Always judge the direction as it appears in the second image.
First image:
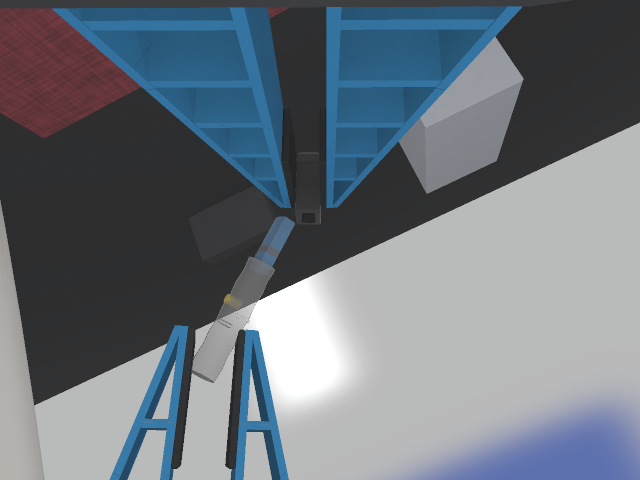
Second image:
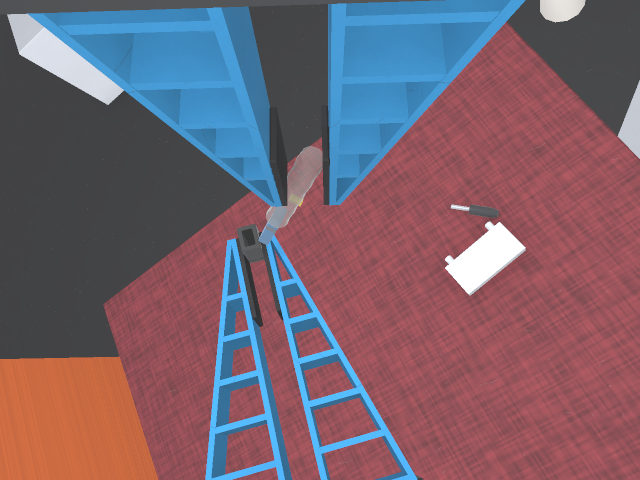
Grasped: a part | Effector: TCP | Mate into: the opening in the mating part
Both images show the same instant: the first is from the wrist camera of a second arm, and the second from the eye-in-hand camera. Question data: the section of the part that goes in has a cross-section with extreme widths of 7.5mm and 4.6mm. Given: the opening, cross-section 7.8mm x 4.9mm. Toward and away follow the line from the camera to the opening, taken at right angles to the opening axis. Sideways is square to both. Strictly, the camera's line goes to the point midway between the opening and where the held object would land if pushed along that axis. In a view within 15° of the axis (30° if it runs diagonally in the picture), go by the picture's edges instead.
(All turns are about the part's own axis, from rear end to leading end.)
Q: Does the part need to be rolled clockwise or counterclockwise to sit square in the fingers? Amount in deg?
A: Counterclockwise, 19°

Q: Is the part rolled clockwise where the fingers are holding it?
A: Yes
